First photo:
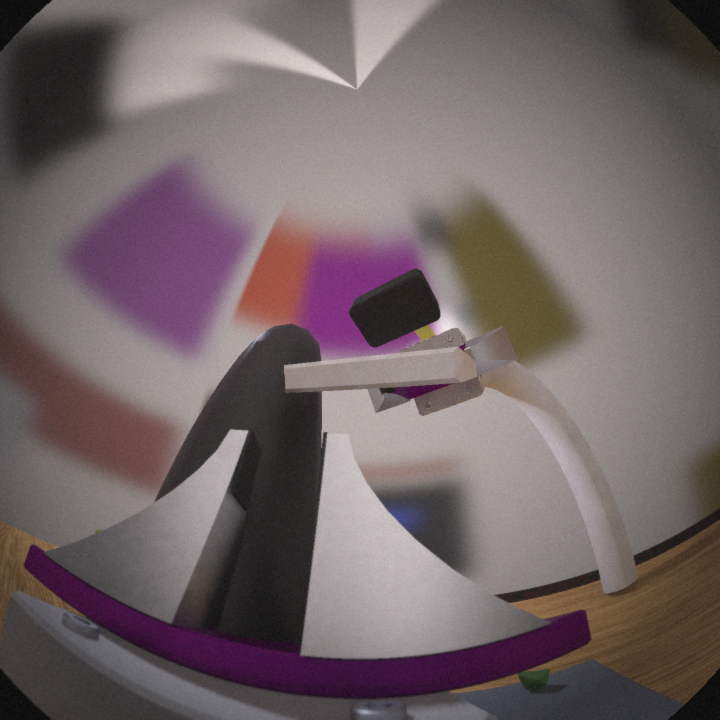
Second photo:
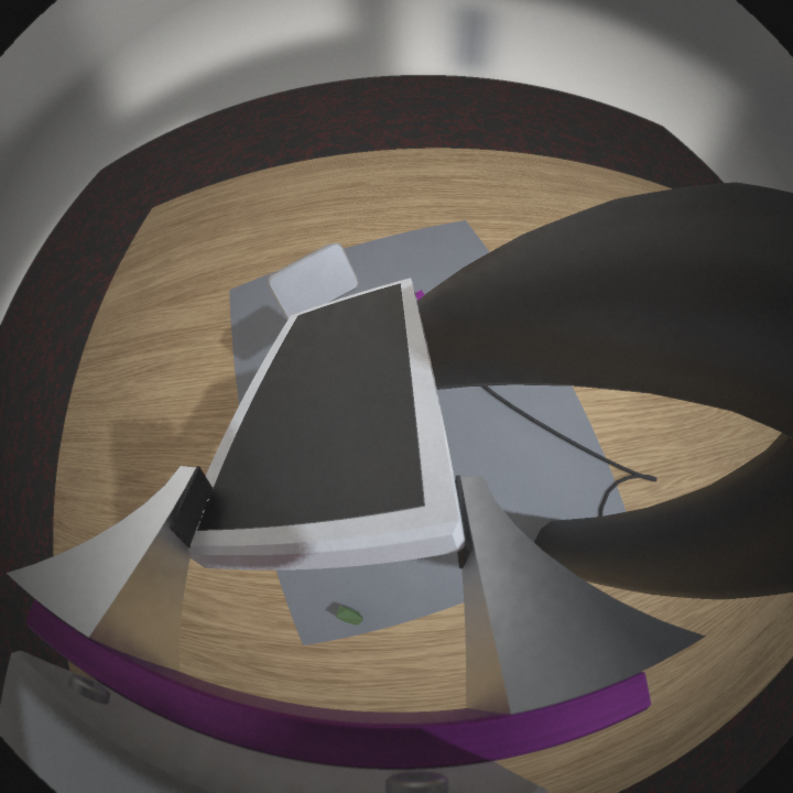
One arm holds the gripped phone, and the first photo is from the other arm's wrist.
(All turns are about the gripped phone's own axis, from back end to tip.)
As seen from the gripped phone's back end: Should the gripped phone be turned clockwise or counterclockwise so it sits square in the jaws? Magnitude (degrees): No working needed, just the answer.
Clockwise, 16 deg

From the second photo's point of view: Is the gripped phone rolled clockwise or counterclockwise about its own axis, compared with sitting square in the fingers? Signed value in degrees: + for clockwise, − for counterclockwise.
-16
